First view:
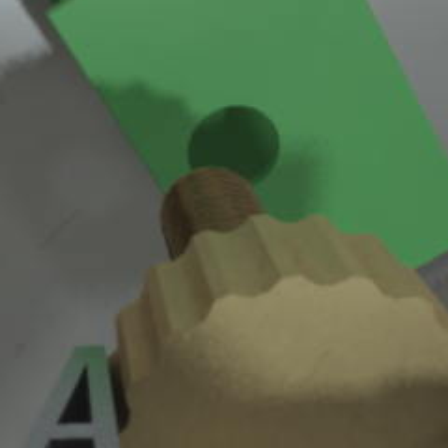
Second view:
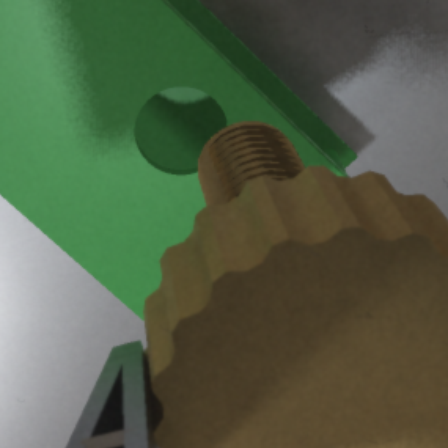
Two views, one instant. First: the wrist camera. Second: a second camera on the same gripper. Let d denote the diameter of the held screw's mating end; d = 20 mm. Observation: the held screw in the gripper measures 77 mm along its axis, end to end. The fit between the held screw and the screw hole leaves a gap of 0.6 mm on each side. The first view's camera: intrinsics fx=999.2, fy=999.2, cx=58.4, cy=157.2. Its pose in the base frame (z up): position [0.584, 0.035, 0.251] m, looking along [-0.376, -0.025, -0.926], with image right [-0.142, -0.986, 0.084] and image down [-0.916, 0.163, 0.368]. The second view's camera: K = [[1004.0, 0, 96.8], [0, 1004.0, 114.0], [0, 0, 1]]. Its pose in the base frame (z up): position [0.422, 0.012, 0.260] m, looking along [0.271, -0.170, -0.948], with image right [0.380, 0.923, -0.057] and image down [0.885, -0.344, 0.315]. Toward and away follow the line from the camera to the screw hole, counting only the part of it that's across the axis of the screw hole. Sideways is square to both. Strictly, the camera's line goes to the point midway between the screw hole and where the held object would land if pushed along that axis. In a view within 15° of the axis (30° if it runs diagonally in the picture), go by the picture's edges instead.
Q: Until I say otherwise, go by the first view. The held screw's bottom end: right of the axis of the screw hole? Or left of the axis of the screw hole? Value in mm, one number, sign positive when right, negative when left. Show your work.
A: Tip at (208, 211), screw hole at (233, 149)
Gap along the axis ≈ 30.7 mm
Pushed straight in, it lands at (178, 154)
Its miss has a component of 50.2 px left
Scale that way ≈ 4.46 px/mm
Offset = 50.2 / 4.46 = 11.3 mm
Final answer: -11.3
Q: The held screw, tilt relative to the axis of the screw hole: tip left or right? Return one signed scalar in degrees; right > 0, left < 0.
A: 2
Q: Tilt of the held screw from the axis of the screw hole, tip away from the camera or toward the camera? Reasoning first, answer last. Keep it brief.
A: If it were straight, the held screw would be seen about 28° from end-on
It's seen about 24° from end-on
Its tail end leans 28 - 24 = 4° toward the camera, so its tip points away from the camera
Final answer: Away
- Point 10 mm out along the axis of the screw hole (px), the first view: (245, 166)
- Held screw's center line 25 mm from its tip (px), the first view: (231, 267)
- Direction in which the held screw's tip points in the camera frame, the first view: [-0.02, -0.33, 0.94]
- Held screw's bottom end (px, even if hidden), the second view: (247, 165)
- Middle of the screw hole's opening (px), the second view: (181, 131)
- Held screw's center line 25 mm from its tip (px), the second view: (270, 221)
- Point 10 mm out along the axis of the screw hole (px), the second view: (182, 146)
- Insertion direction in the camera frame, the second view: [0.06, -0.31, 0.95]
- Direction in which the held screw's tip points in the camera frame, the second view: [-0.02, -0.33, 0.94]
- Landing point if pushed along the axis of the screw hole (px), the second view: (235, 116)
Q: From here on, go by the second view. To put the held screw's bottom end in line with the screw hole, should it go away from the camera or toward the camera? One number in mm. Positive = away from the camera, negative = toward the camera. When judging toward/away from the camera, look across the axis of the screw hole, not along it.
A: 1.8
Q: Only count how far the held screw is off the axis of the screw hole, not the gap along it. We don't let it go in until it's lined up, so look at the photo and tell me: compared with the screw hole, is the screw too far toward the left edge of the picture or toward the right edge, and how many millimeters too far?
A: Toward the right edge, 12.6 mm
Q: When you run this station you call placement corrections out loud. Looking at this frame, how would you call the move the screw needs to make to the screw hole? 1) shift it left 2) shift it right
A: 1
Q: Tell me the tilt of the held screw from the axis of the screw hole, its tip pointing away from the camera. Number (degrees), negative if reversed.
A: -2
